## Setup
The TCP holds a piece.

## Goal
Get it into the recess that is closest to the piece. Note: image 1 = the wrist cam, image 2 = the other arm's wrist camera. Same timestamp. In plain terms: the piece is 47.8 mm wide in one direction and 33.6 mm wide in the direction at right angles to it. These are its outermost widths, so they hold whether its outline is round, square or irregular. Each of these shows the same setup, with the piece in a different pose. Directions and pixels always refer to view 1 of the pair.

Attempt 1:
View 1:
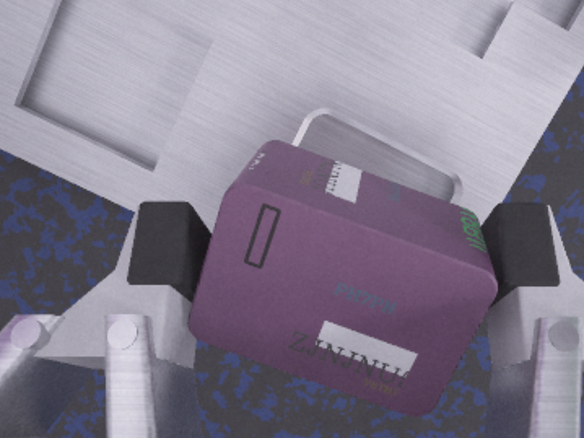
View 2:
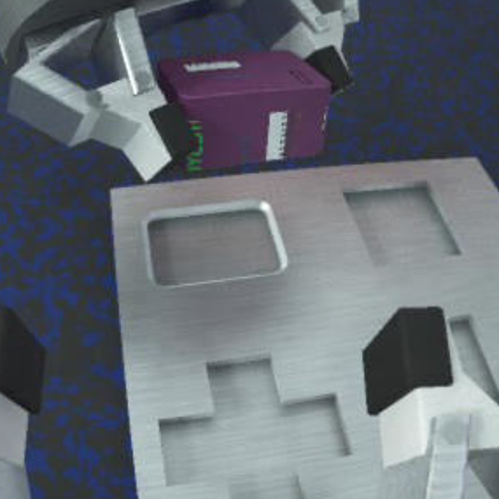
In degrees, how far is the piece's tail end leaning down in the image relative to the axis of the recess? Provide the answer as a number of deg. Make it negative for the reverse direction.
9
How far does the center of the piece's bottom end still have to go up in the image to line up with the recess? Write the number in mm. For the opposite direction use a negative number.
-4.1
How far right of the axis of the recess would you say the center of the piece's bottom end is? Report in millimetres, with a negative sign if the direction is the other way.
-6.5
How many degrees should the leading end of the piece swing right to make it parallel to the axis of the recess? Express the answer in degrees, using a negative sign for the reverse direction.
-7
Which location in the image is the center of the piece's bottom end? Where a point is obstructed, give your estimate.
(347, 242)

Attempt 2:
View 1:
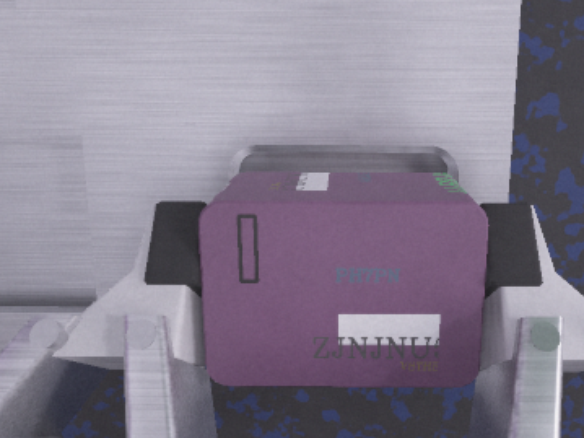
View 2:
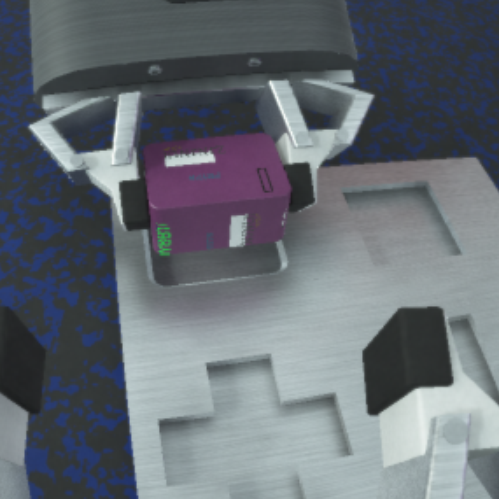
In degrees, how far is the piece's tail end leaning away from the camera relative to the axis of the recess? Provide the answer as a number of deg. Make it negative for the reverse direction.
0
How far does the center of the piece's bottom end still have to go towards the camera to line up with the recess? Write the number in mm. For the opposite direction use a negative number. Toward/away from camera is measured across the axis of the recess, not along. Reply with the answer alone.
0.0
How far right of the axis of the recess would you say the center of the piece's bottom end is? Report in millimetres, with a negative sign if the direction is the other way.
0.0
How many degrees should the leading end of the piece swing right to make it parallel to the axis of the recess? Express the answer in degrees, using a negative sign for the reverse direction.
0
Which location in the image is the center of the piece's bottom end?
(342, 249)

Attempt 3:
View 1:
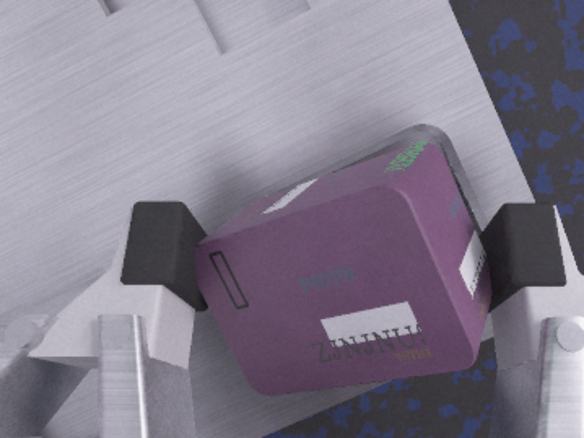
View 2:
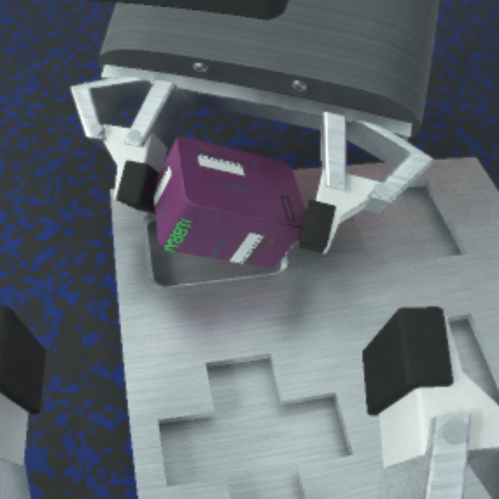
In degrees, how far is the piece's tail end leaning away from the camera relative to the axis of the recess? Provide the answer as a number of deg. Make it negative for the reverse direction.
6
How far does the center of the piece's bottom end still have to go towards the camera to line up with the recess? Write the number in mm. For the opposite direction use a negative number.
-3.6
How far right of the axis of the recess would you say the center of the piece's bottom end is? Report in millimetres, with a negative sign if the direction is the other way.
-1.3
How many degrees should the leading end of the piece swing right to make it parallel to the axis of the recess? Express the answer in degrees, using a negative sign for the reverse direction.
-23
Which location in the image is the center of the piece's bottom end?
(363, 244)

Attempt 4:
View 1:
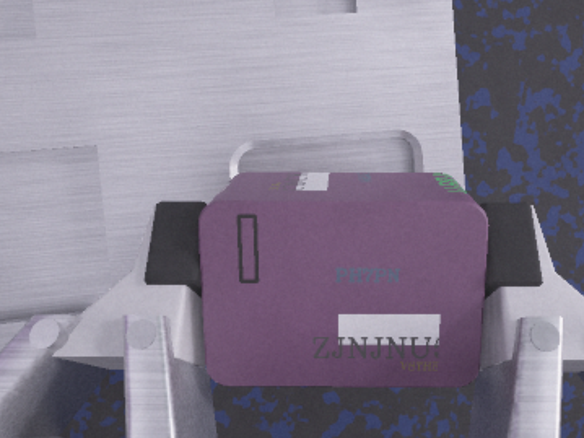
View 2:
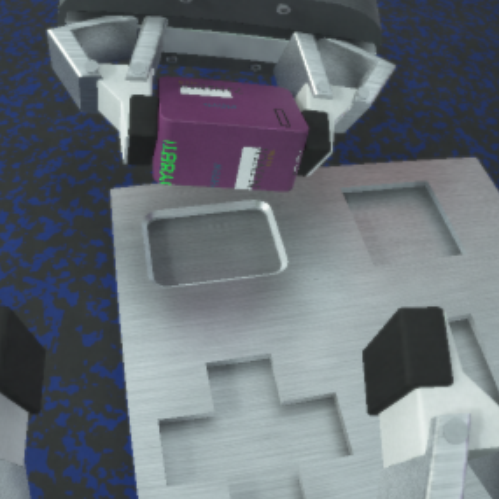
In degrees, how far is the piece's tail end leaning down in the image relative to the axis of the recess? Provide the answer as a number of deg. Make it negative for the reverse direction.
9
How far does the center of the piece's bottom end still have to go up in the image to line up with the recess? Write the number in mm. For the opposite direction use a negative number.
5.1
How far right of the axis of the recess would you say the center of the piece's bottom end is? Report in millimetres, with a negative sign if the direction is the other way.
-2.4
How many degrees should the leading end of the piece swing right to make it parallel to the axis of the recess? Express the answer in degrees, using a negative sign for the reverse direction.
-8
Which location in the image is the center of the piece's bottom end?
(342, 249)

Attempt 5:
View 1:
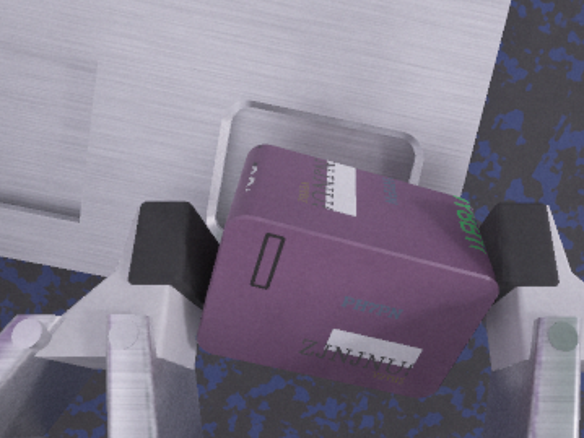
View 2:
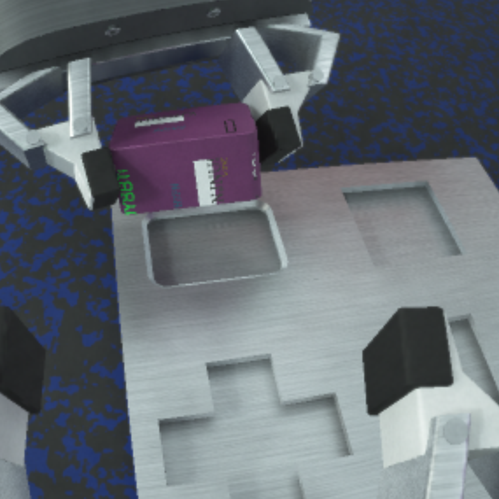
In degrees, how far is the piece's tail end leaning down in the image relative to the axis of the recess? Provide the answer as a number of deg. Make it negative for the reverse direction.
20
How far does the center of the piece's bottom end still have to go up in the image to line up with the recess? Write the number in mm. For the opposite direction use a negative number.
2.7
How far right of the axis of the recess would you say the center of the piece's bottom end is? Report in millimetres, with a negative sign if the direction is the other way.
7.9
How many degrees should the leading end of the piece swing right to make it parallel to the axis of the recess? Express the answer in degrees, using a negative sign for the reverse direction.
0
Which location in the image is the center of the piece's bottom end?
(342, 234)

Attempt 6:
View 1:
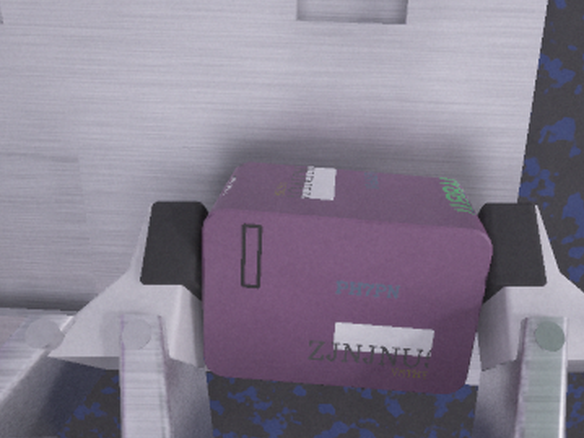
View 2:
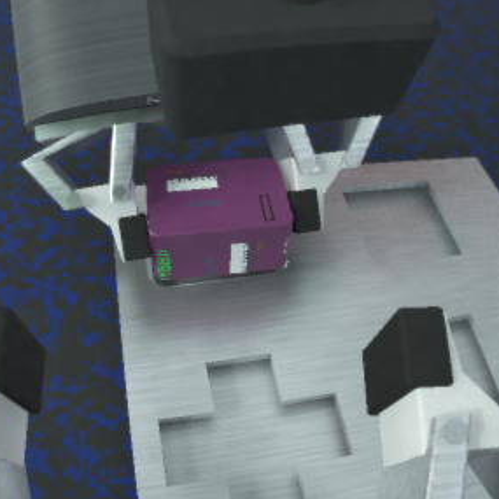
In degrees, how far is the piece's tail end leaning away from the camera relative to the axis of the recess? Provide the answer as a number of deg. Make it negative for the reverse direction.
0
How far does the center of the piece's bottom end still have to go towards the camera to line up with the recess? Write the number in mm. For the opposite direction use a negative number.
-8.4
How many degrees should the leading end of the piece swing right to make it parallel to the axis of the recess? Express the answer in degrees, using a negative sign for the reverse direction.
1
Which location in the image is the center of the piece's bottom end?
(342, 243)
